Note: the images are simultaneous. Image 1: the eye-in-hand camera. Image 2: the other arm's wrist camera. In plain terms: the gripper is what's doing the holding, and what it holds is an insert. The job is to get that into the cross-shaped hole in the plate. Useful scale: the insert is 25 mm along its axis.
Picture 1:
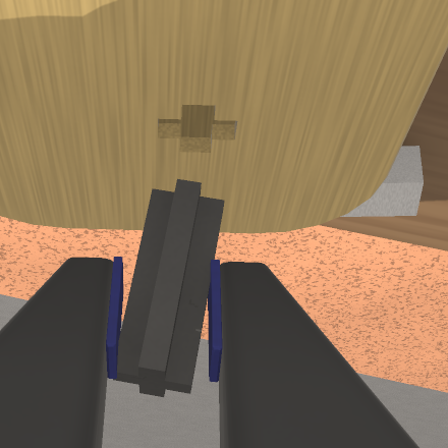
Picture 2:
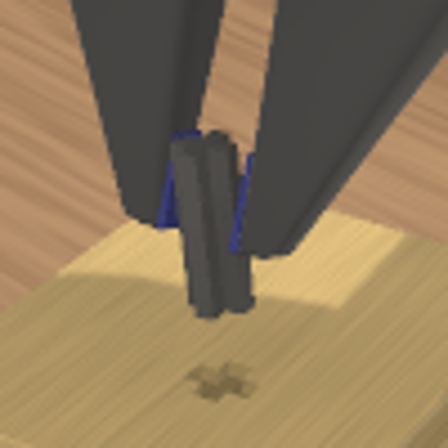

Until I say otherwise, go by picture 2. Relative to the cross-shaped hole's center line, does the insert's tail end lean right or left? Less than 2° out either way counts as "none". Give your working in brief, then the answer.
Tip at (222, 305)
20 mm back along its center line: (207, 176)
If it were straight, that would be at (225, 180)
The difference has a component of 18.6 px left
At about 7.19 px/mm, that's 18.6 / 7.19 = 2.6 mm
Its tail end leans asin(2.6 / 20) = 7° that way, so its tip points right
Answer: left
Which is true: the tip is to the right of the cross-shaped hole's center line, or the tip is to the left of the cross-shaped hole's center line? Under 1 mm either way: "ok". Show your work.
Tip at (222, 305), cross-shaped hole at (222, 381)
Gap along the axis ≈ 11.8 mm
Pushed straight in, it lands at (220, 375)
Its miss has a component of 2.8 px left
Scale that way ≈ 6.9 px/mm
Offset = 2.8 / 6.9 = 0.4 mm
Answer: ok
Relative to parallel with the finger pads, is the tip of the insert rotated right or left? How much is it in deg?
right, 9°
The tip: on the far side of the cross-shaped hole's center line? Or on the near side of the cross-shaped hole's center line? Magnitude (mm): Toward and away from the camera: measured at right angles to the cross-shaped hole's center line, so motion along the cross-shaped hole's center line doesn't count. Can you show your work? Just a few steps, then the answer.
Picture 2: tip at (222, 305), cross-shaped hole at (222, 381)
Picture 1: tip at (187, 200), cross-shaped hole at (196, 129)
Let g be the gap along the axis, d the offset away from picture 2's camera, and s the offset to the right in picture 2
s ≈ -0.4 mm
In picture 2 it looks 10.7 mm out along the axis: 0.85 g + 0.53 d = 10.7
In picture 1 it looks 8.9 mm out along the axis: 0.81 g - 0.52 d - 0.27 s = 8.9
Solving: g = 11.7 mm, d = 1.4 mm
Answer: far side, 1.4 mm
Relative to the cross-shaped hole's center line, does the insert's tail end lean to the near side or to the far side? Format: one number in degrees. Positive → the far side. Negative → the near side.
5
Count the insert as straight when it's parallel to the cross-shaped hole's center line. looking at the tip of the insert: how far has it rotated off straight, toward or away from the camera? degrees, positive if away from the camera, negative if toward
-5°
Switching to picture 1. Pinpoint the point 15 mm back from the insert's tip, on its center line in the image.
(167, 305)
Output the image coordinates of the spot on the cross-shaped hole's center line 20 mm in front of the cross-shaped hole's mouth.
(194, 261)
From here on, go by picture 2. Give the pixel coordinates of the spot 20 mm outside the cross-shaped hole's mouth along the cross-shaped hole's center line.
(226, 260)
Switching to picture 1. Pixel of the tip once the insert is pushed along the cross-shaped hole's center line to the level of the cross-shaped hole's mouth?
(189, 124)
